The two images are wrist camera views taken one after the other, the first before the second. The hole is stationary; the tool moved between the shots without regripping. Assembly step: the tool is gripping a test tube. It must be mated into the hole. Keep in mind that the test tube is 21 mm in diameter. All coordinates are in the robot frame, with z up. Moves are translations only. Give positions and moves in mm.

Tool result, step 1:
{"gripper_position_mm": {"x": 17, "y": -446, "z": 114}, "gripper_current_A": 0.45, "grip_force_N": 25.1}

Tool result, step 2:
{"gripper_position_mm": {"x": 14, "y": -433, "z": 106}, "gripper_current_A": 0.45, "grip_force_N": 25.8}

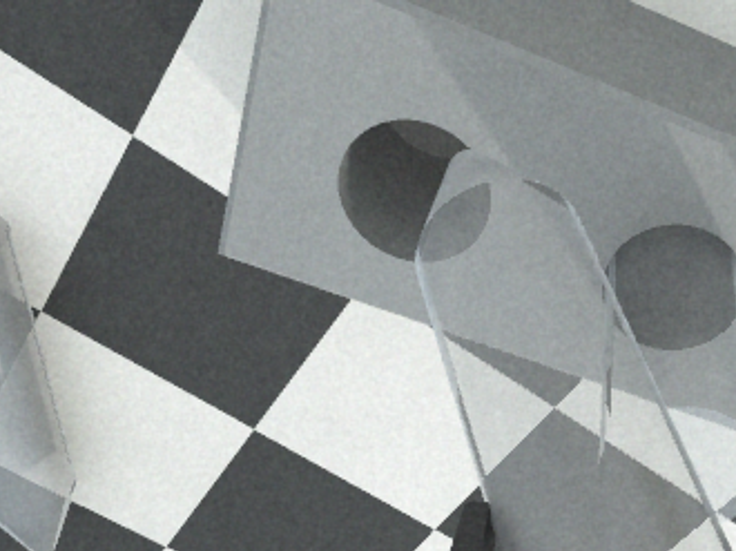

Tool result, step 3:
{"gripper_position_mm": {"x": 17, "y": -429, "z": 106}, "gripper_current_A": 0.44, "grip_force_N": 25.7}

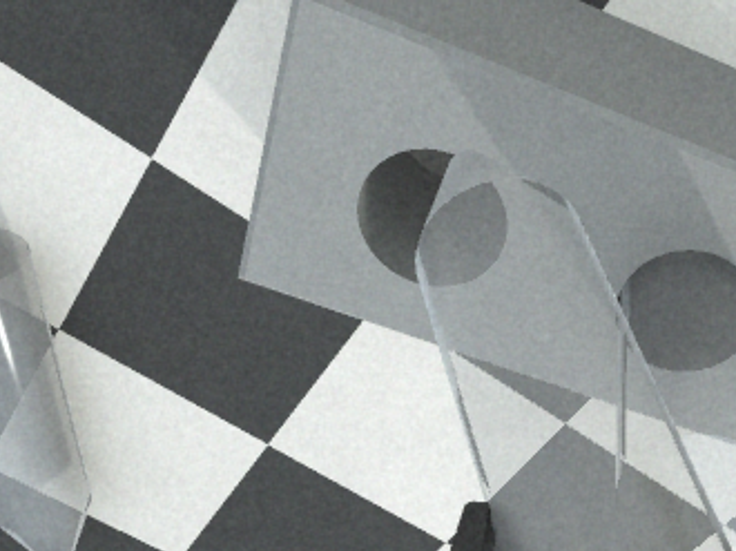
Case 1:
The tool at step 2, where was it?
{"x": 14, "y": -433, "z": 106}
